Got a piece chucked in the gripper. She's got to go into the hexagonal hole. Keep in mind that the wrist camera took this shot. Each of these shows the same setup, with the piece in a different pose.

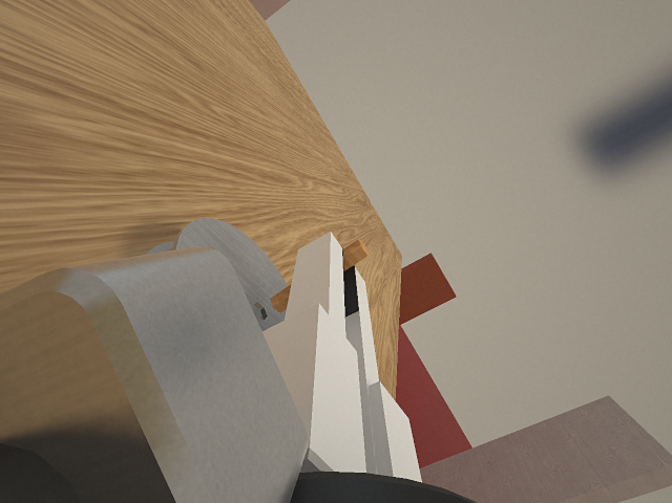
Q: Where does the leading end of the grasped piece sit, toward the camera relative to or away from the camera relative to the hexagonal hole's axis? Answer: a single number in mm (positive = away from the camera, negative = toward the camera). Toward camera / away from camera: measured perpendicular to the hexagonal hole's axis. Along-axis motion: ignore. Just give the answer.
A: -1.3

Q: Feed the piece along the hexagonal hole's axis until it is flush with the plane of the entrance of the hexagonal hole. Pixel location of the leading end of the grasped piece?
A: (261, 313)

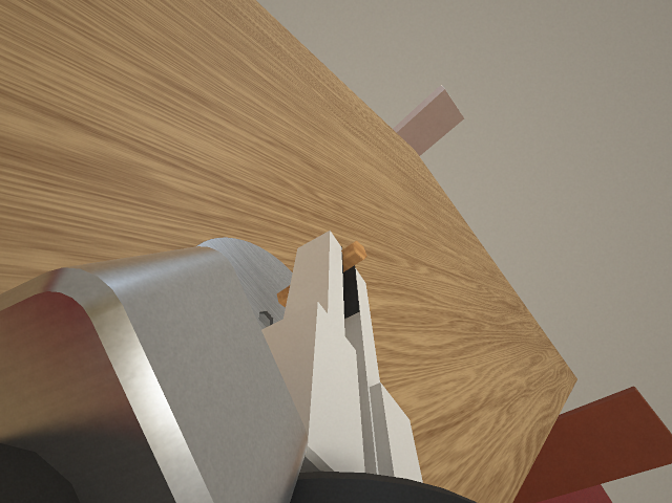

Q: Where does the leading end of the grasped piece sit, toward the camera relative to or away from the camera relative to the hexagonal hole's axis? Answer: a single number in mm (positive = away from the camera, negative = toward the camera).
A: -1.3

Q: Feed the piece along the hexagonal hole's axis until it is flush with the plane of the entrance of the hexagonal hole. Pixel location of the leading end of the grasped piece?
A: (262, 316)
